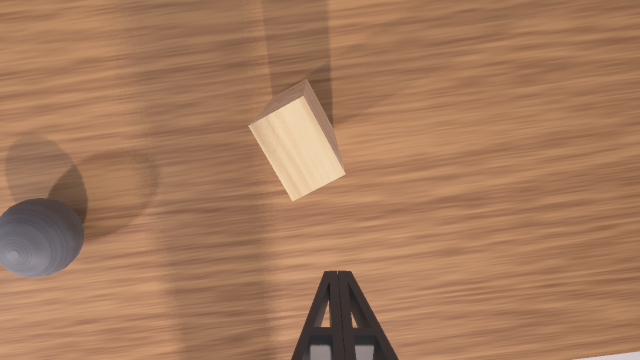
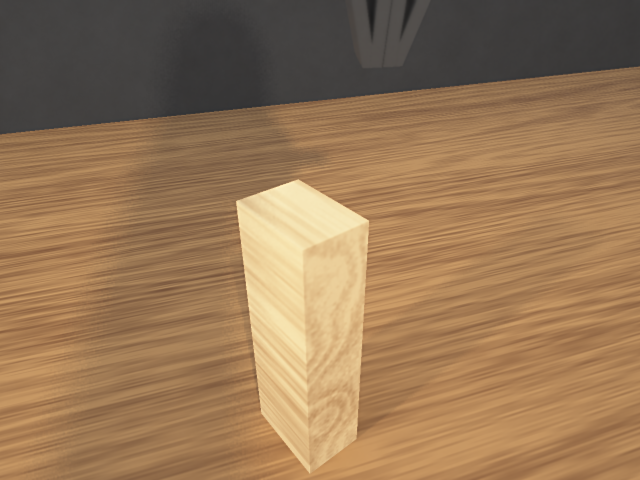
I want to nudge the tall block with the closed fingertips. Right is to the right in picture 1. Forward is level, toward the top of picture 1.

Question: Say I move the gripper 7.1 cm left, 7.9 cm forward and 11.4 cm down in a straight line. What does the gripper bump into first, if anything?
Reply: The tall block
